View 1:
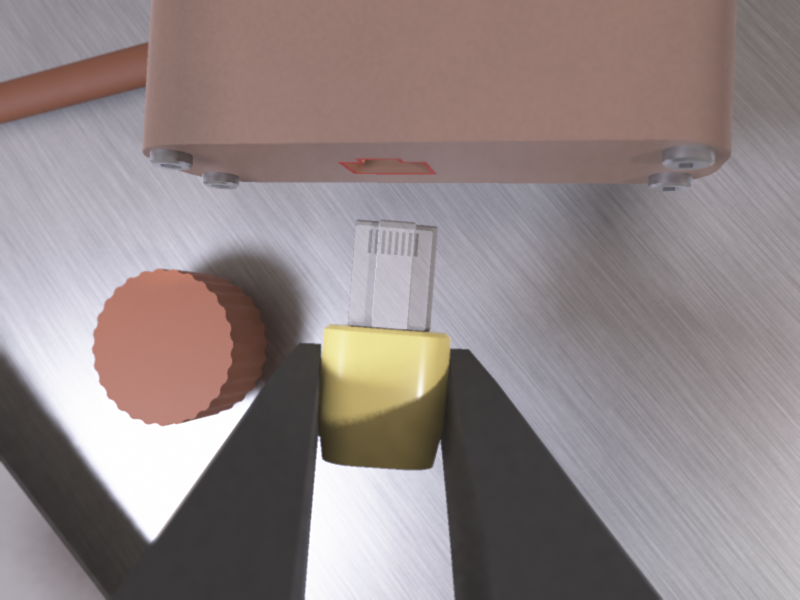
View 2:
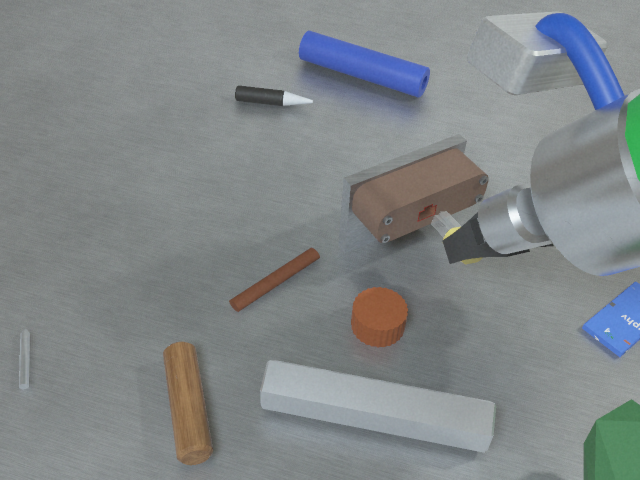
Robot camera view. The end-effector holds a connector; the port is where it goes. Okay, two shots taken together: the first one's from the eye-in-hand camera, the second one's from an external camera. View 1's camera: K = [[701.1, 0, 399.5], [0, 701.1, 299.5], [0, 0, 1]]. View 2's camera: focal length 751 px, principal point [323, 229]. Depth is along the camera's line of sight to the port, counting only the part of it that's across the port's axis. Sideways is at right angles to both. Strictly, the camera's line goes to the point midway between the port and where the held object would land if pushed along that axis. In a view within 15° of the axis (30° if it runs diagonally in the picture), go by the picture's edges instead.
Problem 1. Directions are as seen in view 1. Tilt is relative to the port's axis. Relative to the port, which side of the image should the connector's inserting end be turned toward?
Left
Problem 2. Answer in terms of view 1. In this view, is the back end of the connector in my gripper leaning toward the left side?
Yes
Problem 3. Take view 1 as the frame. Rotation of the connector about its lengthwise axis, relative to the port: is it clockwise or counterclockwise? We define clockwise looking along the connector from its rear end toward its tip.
Clockwise
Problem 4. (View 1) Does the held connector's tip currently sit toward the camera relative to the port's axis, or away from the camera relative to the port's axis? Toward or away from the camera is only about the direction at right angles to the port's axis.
Toward
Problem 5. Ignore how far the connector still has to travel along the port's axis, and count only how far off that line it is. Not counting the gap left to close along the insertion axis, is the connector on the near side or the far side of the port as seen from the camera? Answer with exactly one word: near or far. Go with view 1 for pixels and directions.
near
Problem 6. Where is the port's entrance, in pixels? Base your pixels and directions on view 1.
[388, 168]
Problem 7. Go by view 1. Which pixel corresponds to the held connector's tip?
[395, 225]
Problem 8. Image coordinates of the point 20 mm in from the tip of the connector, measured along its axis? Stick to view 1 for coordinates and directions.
[385, 363]
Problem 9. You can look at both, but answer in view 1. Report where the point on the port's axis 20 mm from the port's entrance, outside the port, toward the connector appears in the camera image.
[381, 301]
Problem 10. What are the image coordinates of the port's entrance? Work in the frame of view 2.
[427, 213]
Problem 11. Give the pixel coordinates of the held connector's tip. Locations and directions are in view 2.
[439, 218]
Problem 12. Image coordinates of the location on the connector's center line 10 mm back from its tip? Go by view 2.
[449, 229]
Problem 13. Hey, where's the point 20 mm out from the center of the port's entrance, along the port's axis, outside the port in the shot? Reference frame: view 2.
[447, 234]
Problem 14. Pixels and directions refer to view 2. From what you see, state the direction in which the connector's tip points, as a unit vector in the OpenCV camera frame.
[-0.49, -0.63, 0.60]
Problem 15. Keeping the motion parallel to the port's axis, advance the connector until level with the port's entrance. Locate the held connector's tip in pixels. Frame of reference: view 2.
[430, 209]
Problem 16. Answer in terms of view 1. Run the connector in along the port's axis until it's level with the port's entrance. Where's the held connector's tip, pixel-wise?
[398, 164]
